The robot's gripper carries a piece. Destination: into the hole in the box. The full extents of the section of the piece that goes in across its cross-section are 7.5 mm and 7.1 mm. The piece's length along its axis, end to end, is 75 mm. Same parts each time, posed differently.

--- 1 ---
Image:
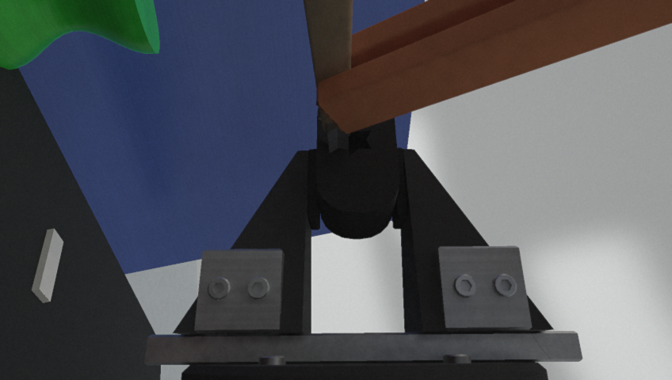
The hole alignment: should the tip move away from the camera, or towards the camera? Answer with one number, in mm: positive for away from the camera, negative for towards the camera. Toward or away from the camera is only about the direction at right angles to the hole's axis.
0.6
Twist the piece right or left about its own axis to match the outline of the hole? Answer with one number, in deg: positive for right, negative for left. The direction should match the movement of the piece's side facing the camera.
7
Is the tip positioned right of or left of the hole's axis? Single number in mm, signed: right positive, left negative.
-4.6
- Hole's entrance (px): [355, 139]
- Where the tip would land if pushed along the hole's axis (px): [336, 141]
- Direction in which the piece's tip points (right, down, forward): [0.04, 0.49, 0.87]

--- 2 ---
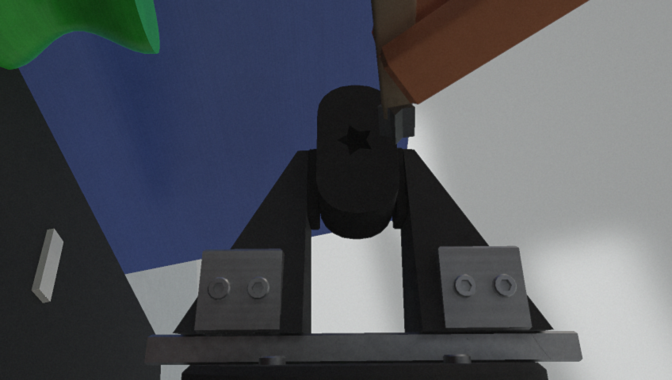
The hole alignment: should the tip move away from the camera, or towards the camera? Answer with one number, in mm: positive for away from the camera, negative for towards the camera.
3.3
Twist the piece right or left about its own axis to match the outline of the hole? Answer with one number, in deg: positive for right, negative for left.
-8
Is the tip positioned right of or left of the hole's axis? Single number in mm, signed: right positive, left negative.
9.3
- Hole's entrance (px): [355, 139]
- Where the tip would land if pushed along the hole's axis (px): [393, 155]
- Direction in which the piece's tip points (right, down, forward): [0.13, 0.65, 0.75]

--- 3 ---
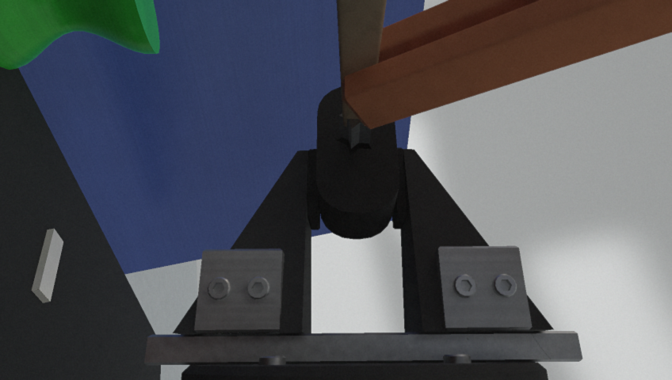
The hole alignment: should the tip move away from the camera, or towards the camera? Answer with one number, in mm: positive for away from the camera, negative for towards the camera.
0.0
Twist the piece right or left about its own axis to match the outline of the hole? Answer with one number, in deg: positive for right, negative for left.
0
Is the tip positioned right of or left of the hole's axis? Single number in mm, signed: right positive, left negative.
0.0
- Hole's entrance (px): [355, 139]
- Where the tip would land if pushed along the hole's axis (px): [355, 139]
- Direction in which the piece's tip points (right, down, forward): [0.02, 0.46, 0.89]

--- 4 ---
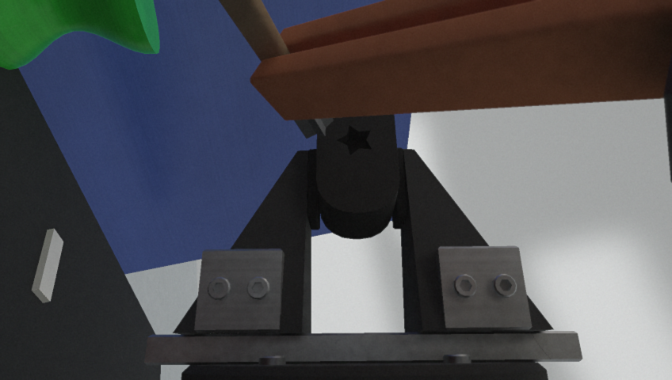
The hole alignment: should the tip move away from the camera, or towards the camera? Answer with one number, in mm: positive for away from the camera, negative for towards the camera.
0.3
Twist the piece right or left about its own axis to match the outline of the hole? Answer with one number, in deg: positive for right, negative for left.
25
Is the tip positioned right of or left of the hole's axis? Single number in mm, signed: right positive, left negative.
-8.7
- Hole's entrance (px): [355, 139]
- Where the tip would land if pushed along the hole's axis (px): [319, 141]
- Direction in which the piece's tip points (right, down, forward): [0.34, 0.49, 0.80]

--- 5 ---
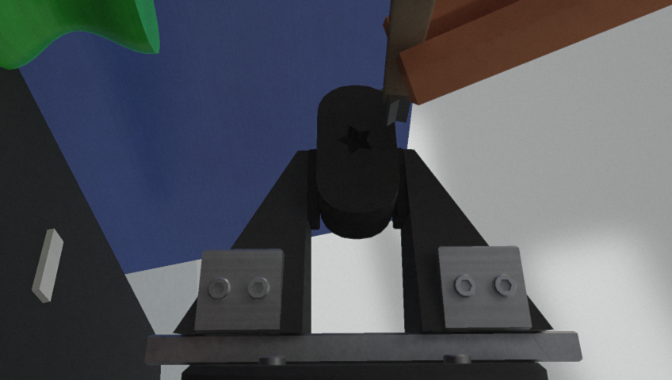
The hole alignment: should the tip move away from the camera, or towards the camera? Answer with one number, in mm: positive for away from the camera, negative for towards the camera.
-5.6
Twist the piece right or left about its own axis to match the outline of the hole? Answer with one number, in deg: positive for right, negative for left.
7
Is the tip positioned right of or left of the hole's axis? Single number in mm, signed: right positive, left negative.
8.2
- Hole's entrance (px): [355, 139]
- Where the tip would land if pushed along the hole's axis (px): [391, 124]
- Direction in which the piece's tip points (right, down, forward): [0.01, 0.46, 0.89]

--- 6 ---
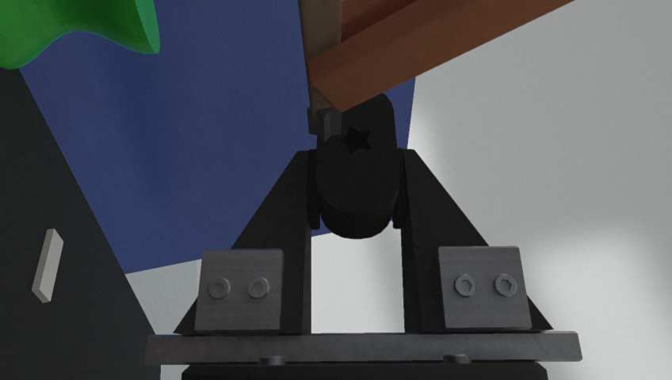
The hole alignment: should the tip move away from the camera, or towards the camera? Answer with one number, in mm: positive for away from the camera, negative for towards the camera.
0.4
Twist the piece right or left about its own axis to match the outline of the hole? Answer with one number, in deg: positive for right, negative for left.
-17
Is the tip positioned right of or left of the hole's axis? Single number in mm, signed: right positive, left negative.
-7.1
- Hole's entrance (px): [355, 139]
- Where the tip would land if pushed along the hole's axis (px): [326, 141]
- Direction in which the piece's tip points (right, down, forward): [0.01, 0.58, 0.81]
